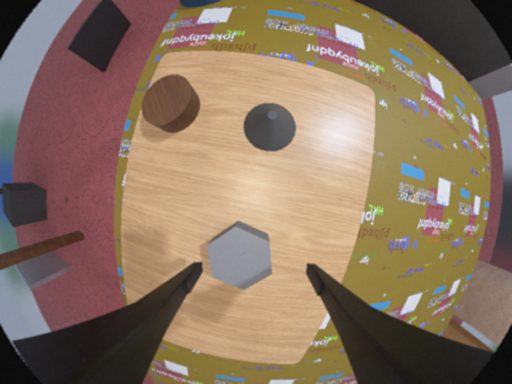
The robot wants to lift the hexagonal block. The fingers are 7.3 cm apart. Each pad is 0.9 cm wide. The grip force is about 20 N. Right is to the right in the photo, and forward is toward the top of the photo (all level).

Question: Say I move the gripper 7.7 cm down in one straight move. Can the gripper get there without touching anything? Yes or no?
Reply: No

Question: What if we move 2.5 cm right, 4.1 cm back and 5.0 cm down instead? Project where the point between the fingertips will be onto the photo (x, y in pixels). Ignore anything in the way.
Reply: (279, 281)
